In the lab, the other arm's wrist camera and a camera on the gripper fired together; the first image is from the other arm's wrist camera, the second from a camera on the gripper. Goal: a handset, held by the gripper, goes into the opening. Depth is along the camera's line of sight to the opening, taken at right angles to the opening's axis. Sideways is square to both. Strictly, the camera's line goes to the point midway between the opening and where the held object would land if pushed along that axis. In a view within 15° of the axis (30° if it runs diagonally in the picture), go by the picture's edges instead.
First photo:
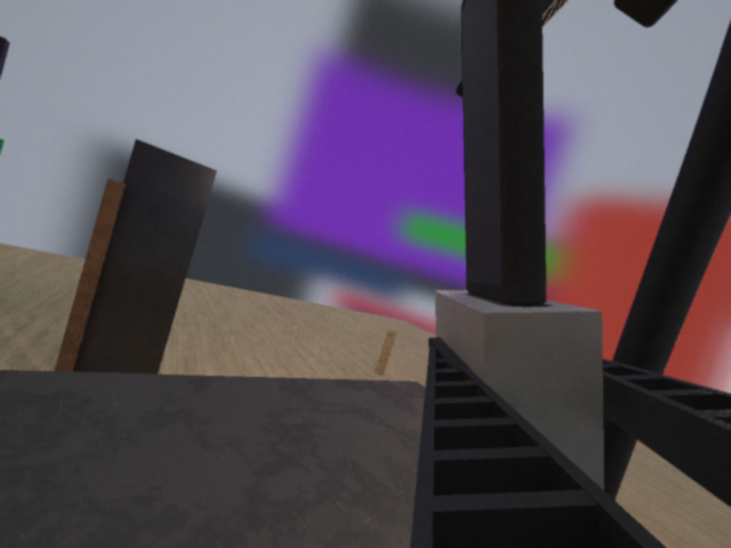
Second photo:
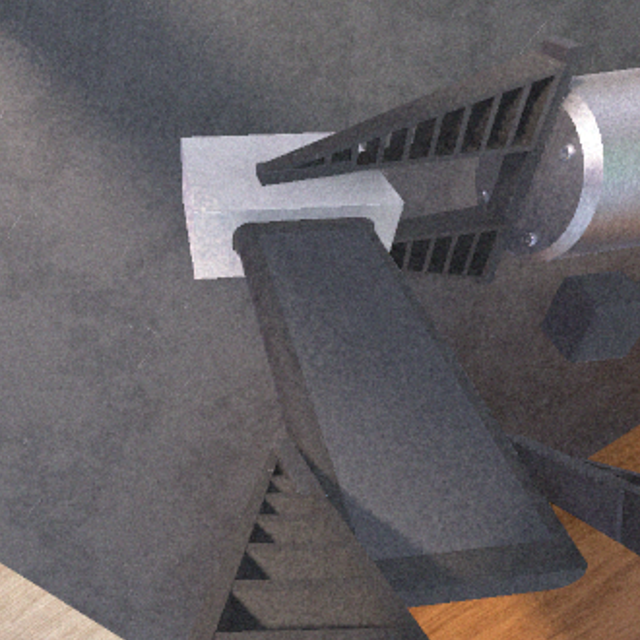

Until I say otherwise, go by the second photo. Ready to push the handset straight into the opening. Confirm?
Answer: Yes. It's lined up and straight, so guide it straight in.
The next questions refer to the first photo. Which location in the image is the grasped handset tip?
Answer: [498, 297]
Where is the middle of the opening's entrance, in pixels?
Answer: [498, 298]
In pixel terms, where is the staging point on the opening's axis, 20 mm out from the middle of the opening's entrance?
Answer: [497, 237]
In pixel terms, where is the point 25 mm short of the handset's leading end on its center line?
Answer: [497, 221]
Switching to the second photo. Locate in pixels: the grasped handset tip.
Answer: [304, 237]
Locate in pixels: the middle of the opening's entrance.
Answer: [303, 237]
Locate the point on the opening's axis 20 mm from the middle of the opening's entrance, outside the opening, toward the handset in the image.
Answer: [320, 273]
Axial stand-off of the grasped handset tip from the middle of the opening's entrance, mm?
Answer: 0.2 mm
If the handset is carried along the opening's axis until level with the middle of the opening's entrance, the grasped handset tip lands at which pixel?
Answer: [304, 237]
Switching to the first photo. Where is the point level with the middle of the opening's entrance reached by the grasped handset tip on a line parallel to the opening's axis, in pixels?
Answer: [498, 298]
